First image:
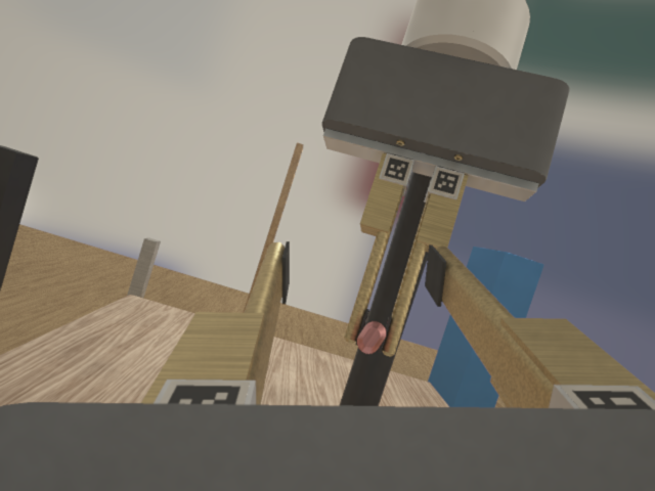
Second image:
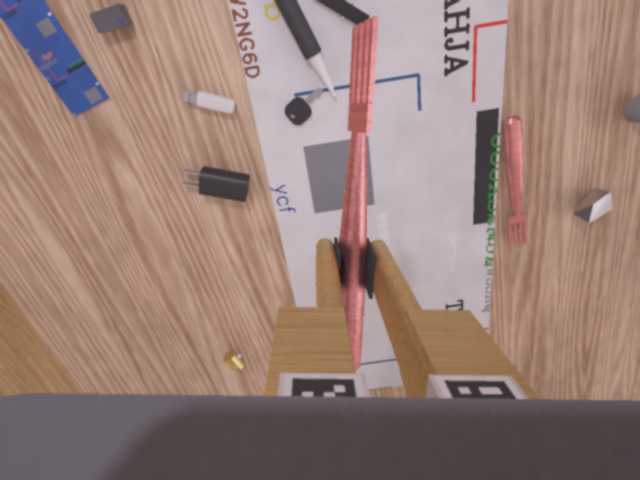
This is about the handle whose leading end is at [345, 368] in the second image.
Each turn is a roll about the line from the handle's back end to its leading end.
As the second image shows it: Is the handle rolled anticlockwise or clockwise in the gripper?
Anticlockwise

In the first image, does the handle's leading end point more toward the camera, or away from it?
Toward

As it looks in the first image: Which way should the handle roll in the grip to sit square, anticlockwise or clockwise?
Anticlockwise

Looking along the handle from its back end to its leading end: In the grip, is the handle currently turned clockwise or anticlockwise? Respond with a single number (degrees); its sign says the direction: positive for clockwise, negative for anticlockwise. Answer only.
-16.8
